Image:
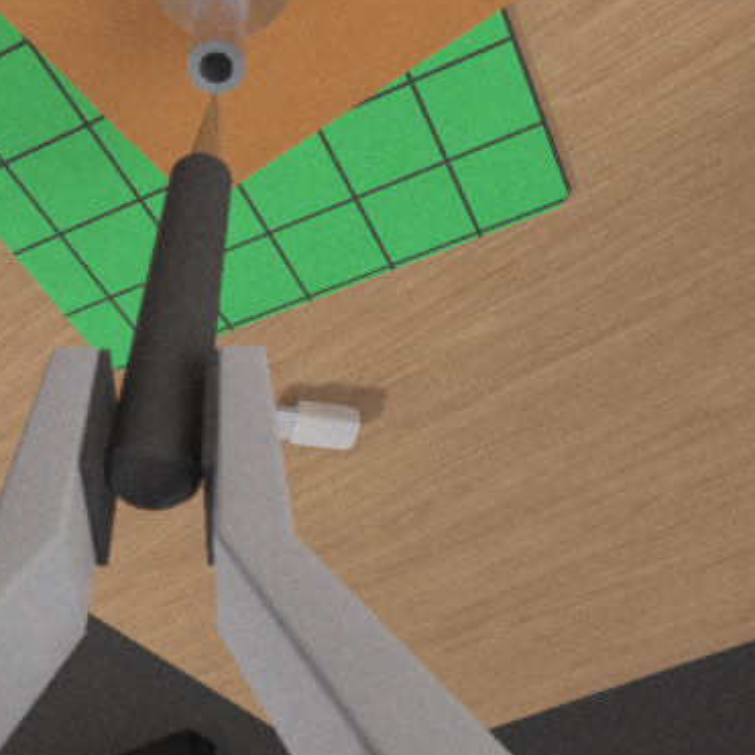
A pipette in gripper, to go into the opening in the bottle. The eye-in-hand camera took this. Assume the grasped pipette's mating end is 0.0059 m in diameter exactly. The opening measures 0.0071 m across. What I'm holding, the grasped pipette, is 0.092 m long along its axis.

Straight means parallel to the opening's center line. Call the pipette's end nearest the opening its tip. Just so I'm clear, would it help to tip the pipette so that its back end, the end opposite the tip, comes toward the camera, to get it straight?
No
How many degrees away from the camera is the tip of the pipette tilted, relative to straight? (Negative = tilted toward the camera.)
2°
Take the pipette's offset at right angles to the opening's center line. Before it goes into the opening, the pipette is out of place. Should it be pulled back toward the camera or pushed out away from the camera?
Pulled back
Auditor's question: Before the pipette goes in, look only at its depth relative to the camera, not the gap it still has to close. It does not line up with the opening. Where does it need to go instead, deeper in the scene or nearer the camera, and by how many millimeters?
Nearer the camera, 2.1 mm
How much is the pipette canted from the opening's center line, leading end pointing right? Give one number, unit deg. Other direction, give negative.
2
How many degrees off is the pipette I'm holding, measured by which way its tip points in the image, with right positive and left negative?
2°
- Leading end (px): x=215, y=95
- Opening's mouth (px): x=216, y=67
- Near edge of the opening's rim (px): x=217, y=51
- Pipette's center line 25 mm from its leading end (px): x=204, y=158
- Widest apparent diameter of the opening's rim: 35 px
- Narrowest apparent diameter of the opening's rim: 31 px
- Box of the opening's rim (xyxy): [198, 51, 233, 83]
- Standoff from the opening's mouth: 8.0 mm
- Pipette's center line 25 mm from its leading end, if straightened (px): x=209, y=163
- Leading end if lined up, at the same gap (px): x=214, y=85
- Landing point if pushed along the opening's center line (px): x=216, y=77
